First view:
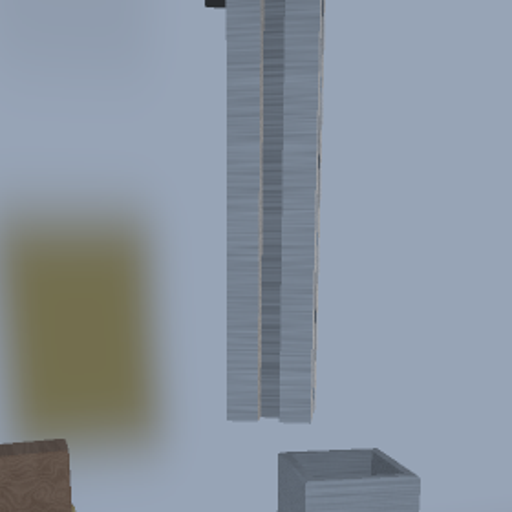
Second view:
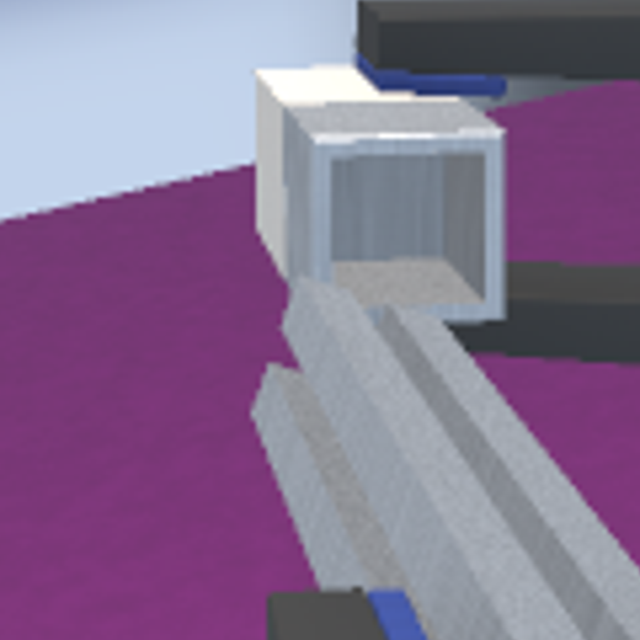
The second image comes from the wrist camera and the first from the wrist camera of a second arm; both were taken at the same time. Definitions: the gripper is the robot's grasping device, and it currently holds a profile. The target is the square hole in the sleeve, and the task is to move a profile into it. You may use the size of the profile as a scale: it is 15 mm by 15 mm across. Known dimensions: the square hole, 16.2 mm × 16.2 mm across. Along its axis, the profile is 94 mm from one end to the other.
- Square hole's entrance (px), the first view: [345, 463]
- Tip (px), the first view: [273, 414]
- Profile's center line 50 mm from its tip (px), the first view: [276, 132]
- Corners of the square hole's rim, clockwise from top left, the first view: [291, 454], [372, 450], [404, 473], [314, 477]
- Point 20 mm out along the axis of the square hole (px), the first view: [348, 354]
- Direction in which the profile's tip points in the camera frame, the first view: [0.00, 0.98, 0.21]
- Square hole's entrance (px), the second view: [408, 230]
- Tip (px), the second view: [344, 365]
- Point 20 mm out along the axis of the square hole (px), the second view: [450, 278]
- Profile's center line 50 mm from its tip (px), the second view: [452, 551]
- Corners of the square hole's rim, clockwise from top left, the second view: [331, 156], [486, 151], [484, 303], [332, 309]
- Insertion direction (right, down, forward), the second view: [-0.10, -0.17, 0.98]
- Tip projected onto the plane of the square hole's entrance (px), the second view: [332, 343]
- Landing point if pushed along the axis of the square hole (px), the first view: [272, 454]
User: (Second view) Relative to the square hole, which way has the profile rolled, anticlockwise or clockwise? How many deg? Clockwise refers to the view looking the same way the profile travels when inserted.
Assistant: Clockwise, 19 degrees
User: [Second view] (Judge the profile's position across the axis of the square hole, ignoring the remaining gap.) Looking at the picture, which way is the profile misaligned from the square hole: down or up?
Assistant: Down
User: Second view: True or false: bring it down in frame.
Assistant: False
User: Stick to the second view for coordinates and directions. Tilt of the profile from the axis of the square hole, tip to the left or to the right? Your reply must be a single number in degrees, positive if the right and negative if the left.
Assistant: 0
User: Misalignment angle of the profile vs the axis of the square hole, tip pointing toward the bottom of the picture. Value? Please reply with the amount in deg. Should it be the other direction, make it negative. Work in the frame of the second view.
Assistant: 0
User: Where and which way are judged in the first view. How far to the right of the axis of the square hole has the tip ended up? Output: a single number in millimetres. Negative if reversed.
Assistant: -13.5
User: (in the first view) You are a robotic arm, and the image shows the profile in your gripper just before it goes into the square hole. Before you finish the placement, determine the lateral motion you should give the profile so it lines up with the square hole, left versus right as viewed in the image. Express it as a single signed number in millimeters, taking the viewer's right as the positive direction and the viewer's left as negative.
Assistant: +13.5 mm
